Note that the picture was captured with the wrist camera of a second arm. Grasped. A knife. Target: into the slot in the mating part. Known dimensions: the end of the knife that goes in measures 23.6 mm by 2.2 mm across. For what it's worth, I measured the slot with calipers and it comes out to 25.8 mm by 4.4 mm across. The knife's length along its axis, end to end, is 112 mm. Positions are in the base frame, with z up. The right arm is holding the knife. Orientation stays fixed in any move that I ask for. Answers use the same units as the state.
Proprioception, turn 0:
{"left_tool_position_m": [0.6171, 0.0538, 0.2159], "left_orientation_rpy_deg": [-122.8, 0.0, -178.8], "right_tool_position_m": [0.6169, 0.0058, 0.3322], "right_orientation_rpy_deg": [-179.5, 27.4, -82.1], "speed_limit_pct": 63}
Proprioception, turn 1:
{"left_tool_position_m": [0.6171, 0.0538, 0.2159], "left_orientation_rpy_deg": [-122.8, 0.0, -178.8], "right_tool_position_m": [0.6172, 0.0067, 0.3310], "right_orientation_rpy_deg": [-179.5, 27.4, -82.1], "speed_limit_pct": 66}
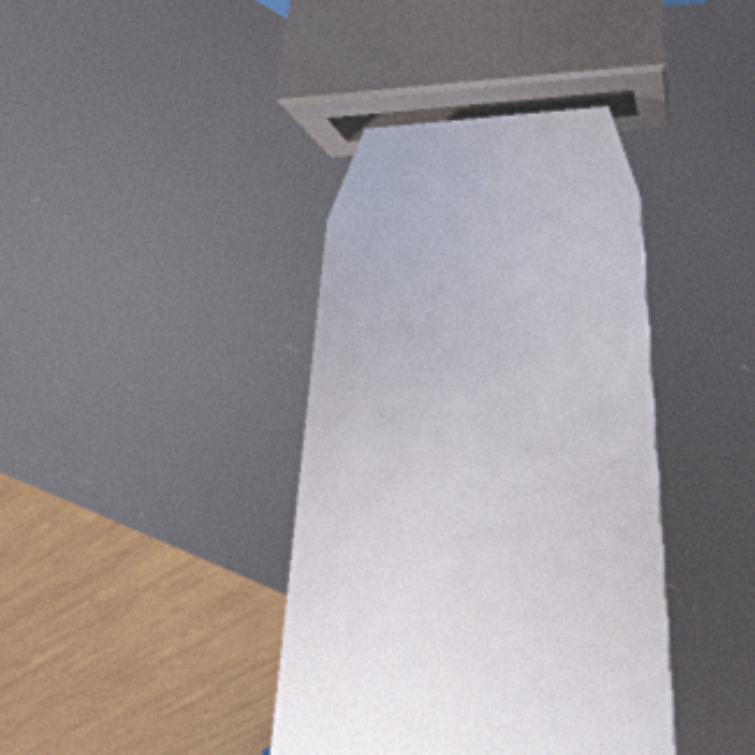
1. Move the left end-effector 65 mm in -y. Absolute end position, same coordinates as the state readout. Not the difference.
[0.6171, -0.0112, 0.2159]

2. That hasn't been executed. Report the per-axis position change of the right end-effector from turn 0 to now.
[0.0003, 0.0009, -0.0012]
